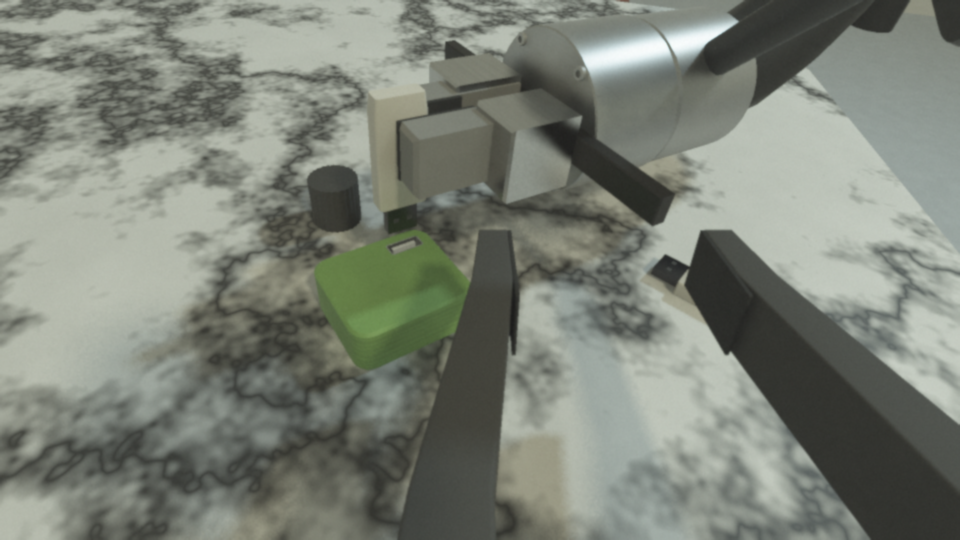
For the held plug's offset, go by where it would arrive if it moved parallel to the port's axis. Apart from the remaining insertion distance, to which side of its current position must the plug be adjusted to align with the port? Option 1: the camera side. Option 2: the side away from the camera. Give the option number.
1
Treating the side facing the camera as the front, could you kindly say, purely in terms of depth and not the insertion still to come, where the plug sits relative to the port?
Behind it
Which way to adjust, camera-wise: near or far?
Near.
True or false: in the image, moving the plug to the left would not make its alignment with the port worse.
False
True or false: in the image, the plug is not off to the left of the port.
False
